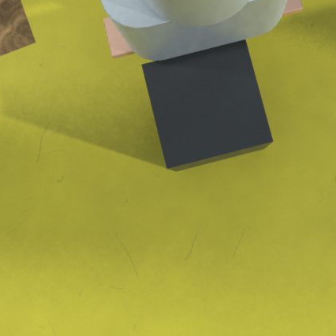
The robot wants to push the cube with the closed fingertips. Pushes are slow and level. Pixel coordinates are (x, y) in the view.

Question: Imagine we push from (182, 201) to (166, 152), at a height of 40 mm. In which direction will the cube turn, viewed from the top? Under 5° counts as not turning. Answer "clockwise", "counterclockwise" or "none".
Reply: clockwise
